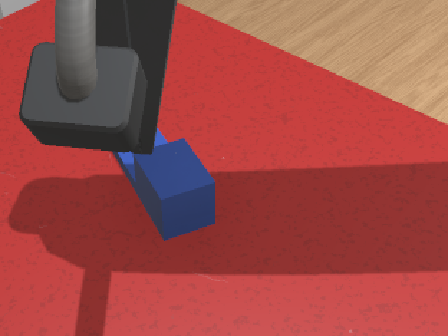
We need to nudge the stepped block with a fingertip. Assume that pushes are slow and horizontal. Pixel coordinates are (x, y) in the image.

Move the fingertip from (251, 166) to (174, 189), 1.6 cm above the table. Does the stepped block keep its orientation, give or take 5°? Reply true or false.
false

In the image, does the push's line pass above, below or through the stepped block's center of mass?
Below it

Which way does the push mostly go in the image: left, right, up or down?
left
